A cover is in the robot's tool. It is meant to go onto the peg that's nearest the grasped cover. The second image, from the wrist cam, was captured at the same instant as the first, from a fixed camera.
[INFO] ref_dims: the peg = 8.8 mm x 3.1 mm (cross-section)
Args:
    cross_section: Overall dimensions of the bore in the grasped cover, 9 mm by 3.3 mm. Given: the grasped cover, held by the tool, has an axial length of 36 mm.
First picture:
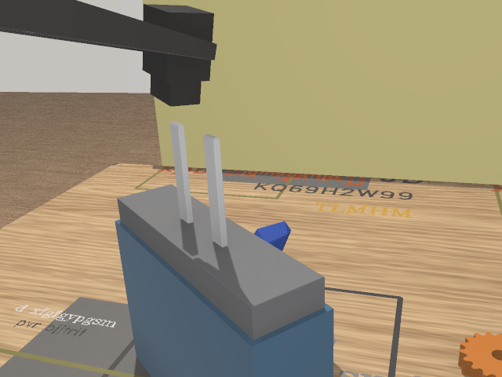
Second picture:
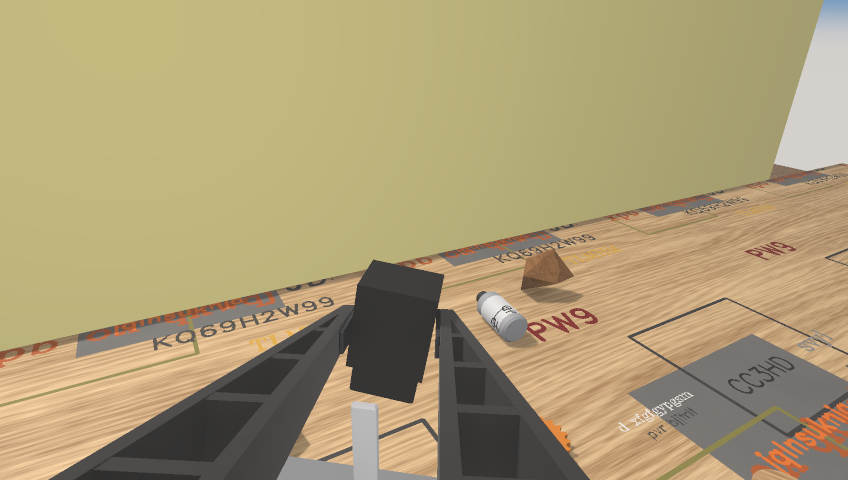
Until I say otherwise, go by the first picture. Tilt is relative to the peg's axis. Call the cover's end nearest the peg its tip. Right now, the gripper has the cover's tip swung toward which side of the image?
Left
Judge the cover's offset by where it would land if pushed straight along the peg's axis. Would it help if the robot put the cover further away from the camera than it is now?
Yes
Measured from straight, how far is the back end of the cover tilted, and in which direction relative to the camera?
5°, toward the camera
